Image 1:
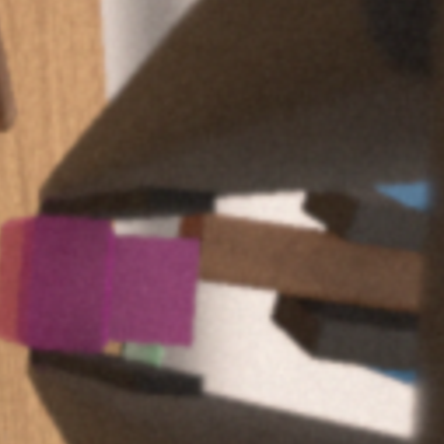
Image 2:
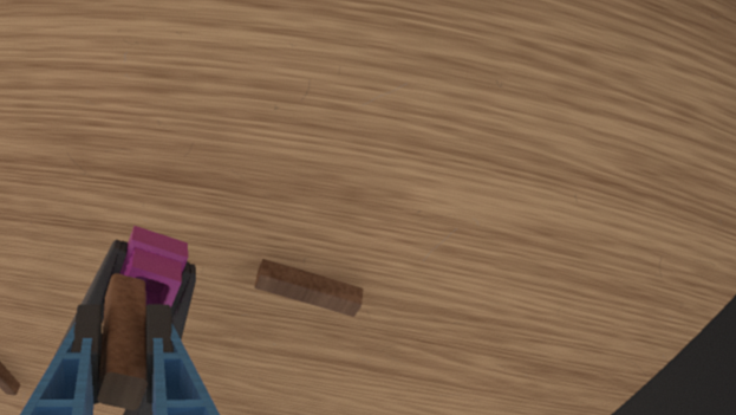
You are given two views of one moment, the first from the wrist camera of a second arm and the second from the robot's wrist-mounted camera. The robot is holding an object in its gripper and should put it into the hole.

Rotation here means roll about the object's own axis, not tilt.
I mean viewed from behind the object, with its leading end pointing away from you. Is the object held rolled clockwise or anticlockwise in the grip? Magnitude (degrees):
clockwise, 16°

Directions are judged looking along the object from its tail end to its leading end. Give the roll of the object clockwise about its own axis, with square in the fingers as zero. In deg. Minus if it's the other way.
16

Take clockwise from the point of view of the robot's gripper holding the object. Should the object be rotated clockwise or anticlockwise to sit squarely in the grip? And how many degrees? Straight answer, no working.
anticlockwise, 16°
